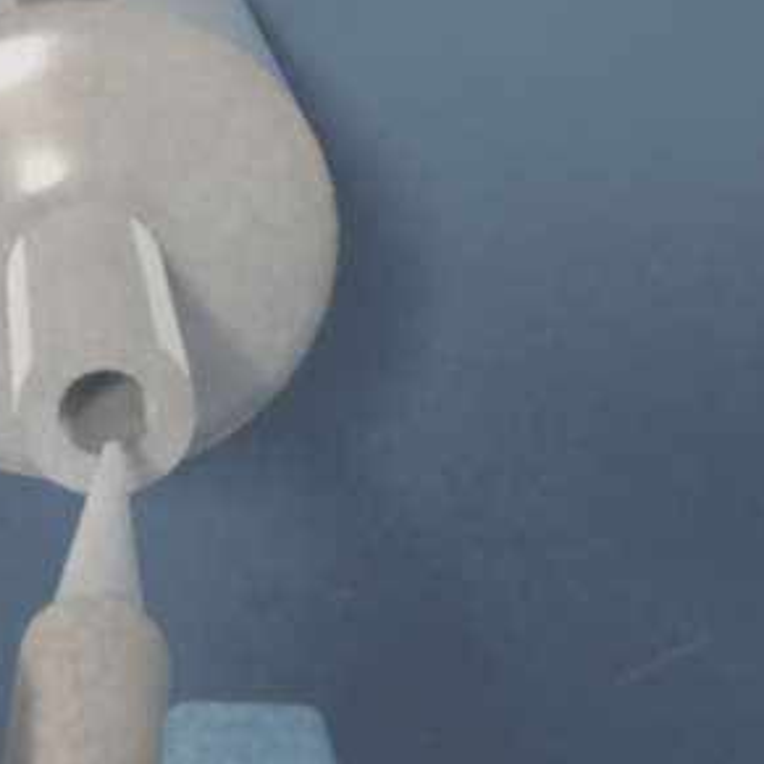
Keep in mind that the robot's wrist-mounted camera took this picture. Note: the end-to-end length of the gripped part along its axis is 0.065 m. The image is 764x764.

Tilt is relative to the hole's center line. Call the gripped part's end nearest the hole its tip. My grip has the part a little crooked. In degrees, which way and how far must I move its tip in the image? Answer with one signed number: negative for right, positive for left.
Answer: 6°
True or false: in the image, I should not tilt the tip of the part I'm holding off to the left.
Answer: False
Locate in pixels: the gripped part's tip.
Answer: (112, 449)
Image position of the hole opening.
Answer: (105, 413)
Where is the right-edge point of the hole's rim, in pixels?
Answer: (153, 406)
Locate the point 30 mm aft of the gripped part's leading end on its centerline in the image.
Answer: (93, 670)
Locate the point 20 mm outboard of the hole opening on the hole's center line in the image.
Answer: (124, 538)
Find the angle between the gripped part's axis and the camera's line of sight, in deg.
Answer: 27°
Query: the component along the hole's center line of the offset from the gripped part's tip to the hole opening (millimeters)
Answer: 6.3 mm
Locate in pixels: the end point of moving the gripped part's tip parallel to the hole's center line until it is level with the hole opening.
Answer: (107, 413)
